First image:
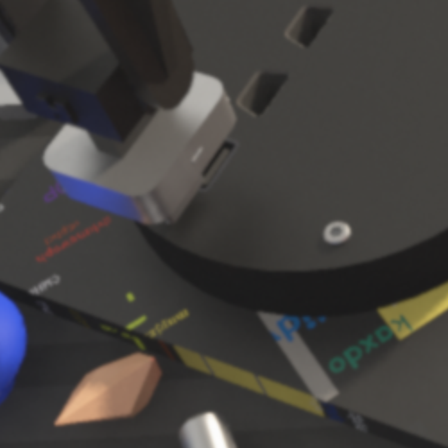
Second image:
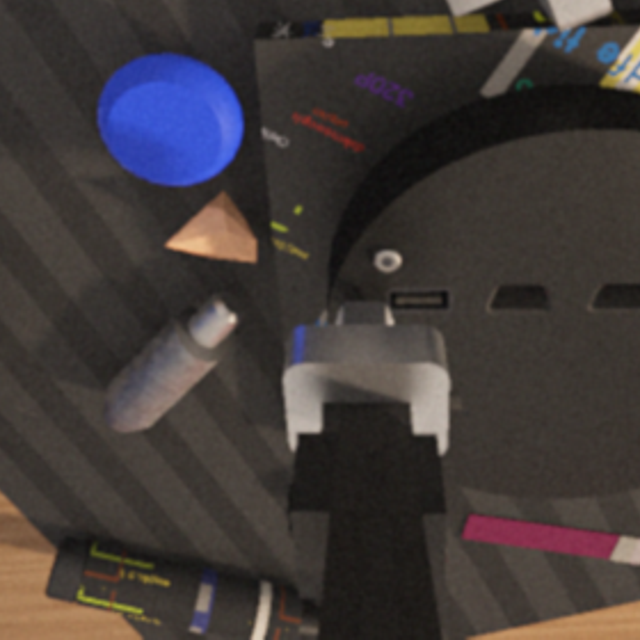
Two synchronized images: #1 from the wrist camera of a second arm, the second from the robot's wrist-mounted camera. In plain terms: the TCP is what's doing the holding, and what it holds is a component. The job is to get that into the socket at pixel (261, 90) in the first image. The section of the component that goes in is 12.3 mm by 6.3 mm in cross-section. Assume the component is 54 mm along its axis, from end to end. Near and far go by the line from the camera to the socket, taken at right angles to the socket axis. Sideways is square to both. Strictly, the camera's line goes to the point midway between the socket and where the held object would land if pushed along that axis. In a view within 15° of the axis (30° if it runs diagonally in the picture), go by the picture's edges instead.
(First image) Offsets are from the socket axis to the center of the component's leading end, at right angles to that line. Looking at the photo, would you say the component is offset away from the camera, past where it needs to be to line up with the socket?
No

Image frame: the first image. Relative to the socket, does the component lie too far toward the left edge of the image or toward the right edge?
It lies too far toward the left edge.

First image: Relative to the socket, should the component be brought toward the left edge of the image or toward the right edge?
It should be brought toward the right edge.

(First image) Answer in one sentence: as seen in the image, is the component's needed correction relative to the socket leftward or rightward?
Its needed correction is rightward.
